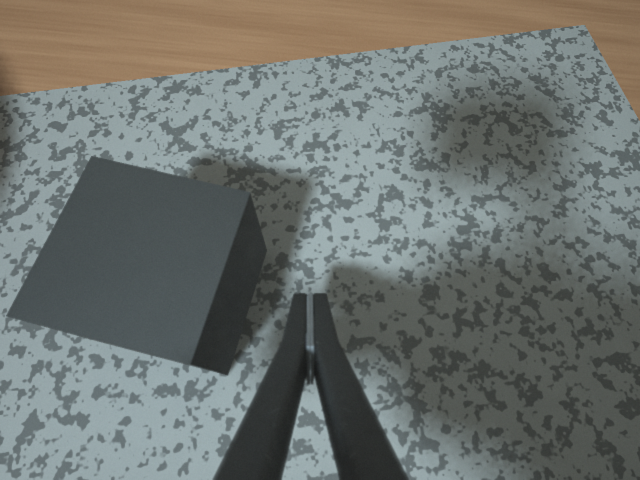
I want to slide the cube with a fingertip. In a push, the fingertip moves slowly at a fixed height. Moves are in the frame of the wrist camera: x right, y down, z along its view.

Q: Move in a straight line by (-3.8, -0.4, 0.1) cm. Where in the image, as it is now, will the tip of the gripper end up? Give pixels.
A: (191, 296)

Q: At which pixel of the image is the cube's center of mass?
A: (166, 275)

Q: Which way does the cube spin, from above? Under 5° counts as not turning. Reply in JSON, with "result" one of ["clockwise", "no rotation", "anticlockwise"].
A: {"result": "clockwise"}

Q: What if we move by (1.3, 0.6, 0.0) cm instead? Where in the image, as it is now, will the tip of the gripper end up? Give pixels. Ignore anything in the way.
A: (349, 327)

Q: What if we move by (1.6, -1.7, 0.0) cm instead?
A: (360, 257)

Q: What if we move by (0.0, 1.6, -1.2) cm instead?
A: (309, 370)

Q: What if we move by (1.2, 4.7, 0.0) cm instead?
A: (348, 454)
